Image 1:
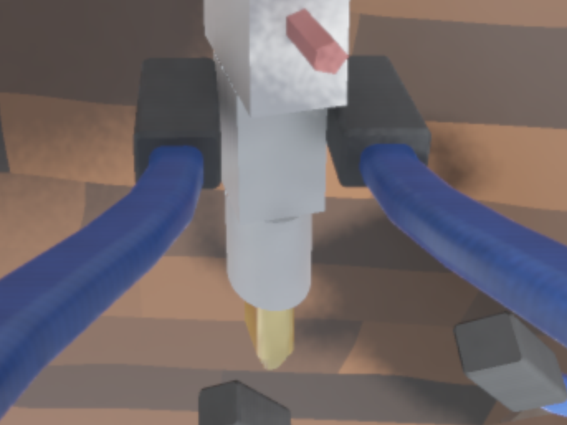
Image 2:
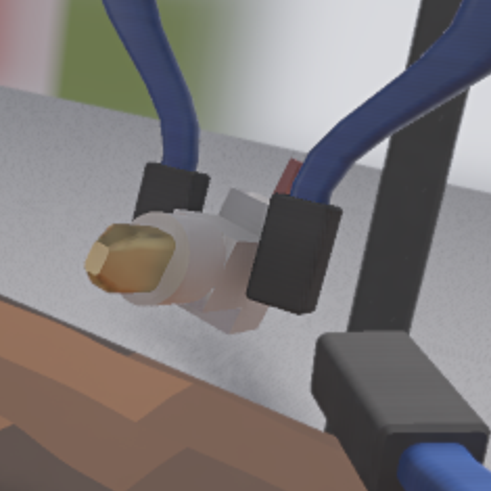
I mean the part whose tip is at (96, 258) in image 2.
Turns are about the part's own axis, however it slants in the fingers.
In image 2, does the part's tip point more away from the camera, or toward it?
Toward

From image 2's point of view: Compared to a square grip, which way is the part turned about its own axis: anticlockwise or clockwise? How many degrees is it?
Clockwise, 11.1°

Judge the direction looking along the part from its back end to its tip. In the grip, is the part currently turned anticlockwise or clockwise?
Anticlockwise
